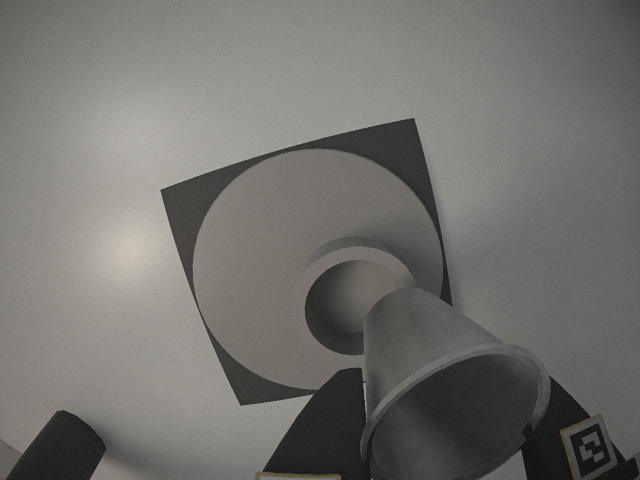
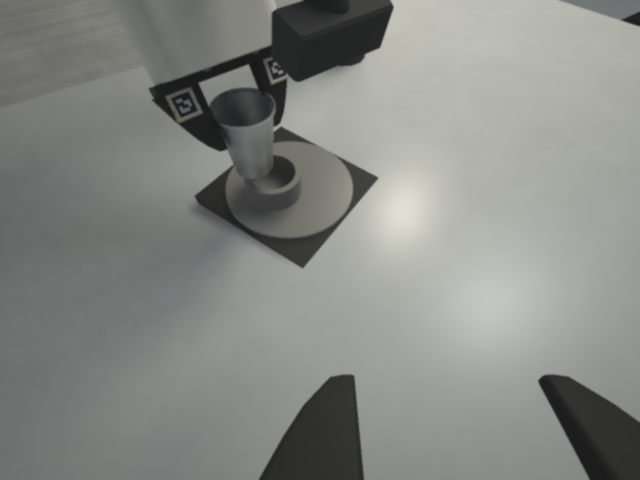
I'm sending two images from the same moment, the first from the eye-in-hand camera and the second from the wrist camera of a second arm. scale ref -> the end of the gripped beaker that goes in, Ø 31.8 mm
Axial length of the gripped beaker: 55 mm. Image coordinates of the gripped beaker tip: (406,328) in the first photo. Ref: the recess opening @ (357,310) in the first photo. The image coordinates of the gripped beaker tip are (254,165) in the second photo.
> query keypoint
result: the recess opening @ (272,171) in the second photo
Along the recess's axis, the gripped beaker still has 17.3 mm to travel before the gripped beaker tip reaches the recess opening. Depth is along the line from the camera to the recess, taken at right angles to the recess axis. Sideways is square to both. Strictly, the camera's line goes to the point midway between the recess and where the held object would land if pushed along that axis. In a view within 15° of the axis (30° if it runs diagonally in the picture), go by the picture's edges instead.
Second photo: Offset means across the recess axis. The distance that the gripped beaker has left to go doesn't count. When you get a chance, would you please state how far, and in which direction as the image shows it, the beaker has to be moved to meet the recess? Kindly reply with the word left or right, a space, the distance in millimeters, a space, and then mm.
right 14.5 mm
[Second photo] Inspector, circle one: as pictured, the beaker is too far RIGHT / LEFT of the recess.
Left
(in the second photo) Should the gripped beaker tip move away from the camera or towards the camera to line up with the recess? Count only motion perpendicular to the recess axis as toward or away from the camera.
Away
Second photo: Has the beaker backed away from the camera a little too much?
No
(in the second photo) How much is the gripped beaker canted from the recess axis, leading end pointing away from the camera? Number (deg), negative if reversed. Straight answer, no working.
-1
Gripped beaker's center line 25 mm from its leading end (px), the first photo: (426,365)
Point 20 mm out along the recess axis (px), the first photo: (363,332)
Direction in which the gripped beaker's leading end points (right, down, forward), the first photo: [0.00, -0.18, 0.98]
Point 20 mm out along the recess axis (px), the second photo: (269,154)
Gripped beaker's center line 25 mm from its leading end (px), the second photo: (249,141)
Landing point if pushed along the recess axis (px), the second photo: (256,179)
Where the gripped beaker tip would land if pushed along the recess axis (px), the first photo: (395,310)
